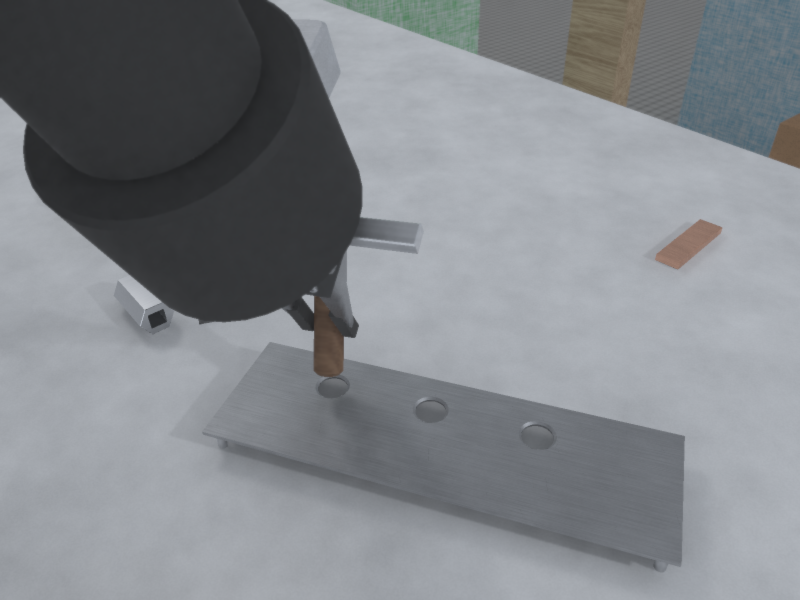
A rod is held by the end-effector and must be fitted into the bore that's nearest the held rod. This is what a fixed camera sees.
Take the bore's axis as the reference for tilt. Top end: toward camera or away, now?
away

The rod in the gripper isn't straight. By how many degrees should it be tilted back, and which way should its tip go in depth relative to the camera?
27°, tip away from the camera

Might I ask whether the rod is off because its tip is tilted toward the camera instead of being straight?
Yes

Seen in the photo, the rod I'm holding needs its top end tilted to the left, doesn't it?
Yes

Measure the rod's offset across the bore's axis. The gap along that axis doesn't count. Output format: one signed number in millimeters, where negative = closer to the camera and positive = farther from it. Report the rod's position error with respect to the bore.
-4.0

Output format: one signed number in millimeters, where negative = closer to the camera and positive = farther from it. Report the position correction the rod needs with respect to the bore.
4.0

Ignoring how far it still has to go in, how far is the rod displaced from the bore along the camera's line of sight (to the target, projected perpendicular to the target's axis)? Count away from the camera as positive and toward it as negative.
-4.0 mm

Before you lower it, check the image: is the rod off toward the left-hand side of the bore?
Yes
